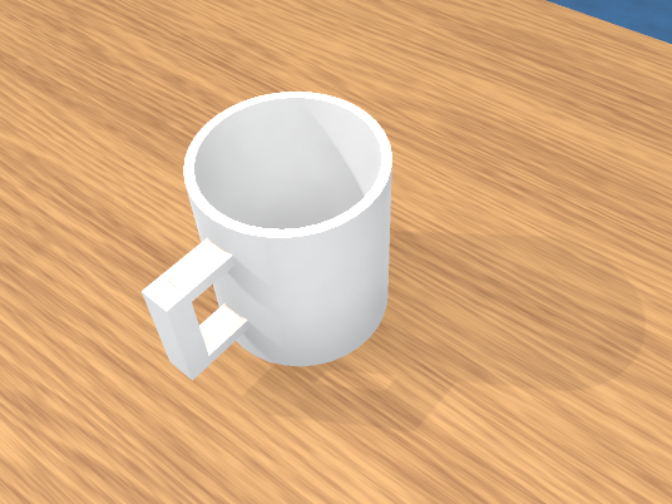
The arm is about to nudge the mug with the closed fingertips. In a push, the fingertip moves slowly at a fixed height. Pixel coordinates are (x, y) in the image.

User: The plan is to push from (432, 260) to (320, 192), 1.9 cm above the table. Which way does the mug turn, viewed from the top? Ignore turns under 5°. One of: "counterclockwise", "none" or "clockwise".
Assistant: counterclockwise

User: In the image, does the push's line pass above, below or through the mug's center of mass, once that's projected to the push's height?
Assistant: Above it

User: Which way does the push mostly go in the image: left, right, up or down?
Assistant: left
